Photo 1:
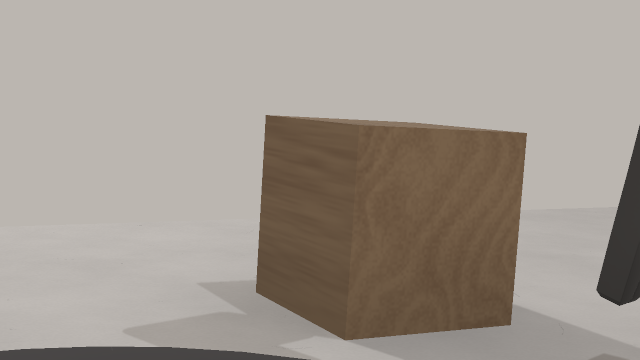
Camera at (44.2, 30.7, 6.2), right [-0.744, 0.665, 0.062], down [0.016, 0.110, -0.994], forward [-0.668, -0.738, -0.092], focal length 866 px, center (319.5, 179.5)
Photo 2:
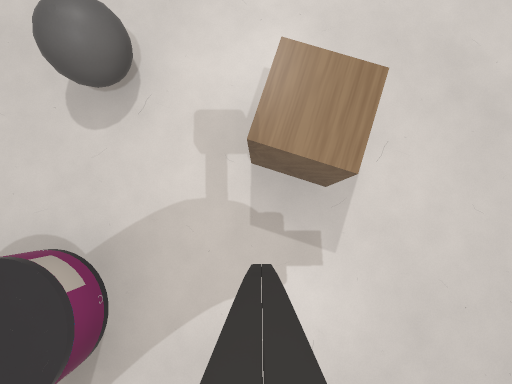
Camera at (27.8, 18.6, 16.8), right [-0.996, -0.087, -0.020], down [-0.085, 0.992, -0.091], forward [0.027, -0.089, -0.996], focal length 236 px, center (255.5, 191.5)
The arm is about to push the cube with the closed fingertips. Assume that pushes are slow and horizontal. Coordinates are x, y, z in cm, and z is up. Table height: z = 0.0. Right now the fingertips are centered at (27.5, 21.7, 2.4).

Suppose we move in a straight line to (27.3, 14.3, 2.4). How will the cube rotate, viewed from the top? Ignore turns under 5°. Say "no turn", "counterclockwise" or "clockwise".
clockwise

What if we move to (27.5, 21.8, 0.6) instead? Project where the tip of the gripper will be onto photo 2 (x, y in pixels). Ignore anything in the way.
(261, 261)

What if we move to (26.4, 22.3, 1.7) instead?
(279, 276)
